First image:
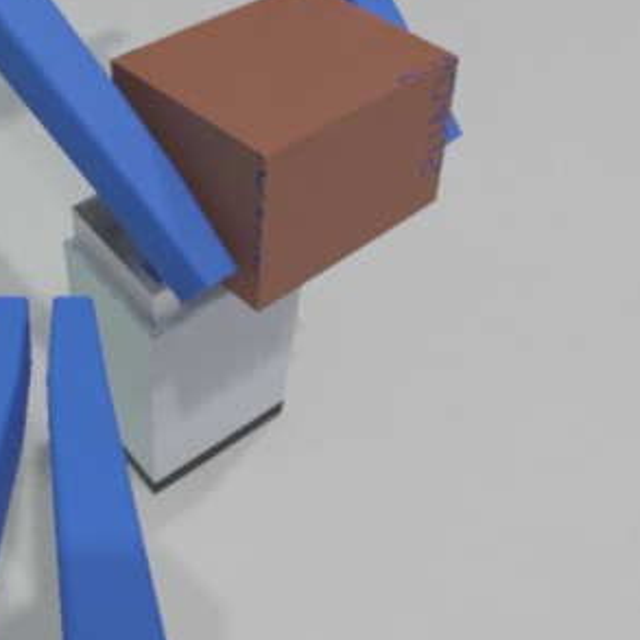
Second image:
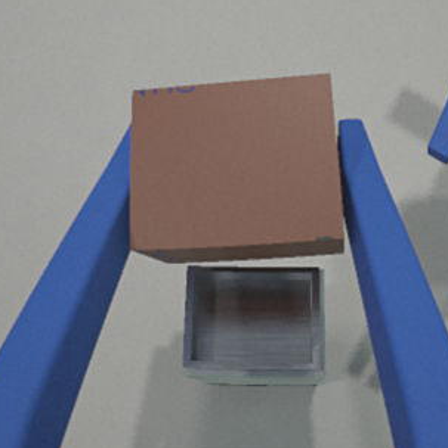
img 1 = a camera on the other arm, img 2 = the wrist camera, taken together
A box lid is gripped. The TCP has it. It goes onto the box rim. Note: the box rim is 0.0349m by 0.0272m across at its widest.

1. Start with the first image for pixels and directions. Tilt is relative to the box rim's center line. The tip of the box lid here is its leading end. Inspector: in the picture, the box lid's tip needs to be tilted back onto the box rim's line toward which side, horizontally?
Left
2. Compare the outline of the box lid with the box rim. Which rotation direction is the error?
Counterclockwise
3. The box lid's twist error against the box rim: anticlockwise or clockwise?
The twist error is anticlockwise.
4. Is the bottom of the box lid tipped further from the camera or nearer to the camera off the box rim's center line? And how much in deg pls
Nearer, 9 deg
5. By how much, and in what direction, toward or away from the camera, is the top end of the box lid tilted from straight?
9° away from the camera
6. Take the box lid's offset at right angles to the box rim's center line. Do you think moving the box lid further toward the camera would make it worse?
Yes
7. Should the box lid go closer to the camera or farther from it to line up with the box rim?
Farther
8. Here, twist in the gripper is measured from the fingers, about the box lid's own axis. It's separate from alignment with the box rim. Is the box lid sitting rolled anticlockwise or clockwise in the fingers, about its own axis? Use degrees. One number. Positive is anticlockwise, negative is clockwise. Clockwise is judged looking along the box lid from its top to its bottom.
3
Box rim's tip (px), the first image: (185, 208)
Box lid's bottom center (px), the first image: (280, 204)
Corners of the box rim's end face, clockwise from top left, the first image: (71, 206), (213, 133), (299, 211), (153, 296)
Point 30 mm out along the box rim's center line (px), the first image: (186, 90)
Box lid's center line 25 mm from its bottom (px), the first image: (287, 70)
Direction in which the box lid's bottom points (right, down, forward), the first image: [0.05, 0.75, 0.66]
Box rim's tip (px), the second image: (252, 317)
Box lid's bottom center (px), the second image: (251, 190)
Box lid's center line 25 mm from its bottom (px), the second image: (233, 164)
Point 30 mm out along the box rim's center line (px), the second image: (243, 297)
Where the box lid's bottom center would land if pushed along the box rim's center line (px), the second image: (256, 221)
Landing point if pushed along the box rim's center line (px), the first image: (269, 297)
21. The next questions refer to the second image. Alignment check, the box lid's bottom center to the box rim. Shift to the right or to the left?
Left
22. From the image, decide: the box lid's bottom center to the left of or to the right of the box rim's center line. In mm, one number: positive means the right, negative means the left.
1
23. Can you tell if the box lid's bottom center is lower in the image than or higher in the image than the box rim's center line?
Higher
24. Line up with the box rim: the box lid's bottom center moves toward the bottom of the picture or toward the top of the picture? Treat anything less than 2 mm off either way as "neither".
Down
